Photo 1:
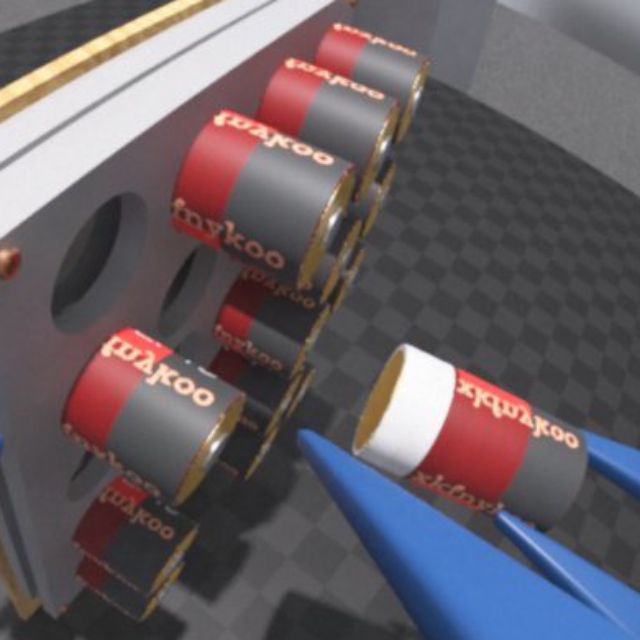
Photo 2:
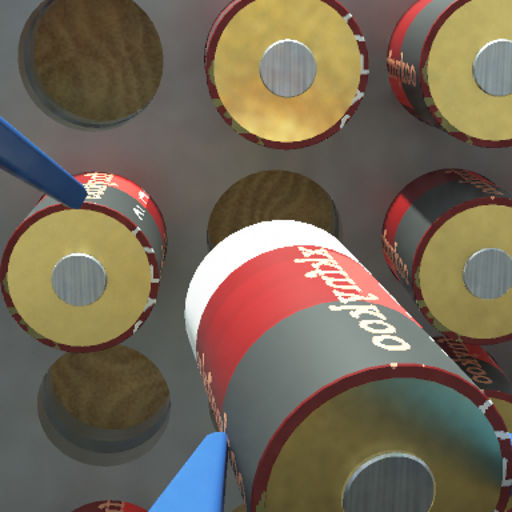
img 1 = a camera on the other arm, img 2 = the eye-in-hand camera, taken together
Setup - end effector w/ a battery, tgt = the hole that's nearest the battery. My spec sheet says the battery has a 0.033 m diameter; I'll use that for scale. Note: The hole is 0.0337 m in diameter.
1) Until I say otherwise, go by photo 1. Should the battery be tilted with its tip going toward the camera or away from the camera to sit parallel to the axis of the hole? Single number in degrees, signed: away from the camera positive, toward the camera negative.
8
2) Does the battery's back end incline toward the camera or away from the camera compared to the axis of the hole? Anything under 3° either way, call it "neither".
Away
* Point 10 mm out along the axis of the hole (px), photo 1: (217, 303)
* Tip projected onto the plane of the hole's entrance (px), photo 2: (257, 226)
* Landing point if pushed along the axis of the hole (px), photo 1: (182, 290)
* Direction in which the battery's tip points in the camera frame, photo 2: [-0.20, -0.28, 0.94]
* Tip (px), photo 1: (379, 399)
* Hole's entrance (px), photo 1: (188, 288)
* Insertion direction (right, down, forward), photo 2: [-0.06, -0.22, 0.97]
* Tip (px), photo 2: (276, 308)
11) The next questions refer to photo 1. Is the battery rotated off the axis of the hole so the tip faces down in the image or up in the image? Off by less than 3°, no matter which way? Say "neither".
Down
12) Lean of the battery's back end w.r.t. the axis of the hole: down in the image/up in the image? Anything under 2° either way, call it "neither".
Up
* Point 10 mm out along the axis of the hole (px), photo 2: (278, 247)
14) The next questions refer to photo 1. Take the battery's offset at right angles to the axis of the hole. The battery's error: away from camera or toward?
Toward the camera.
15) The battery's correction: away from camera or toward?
Away from the camera.
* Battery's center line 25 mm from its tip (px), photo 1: (455, 435)
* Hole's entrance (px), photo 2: (275, 237)
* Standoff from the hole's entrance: 64.9 mm
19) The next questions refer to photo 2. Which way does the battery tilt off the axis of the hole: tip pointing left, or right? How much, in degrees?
9° left
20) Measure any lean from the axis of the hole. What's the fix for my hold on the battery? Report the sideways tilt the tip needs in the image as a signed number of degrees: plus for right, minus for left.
9°
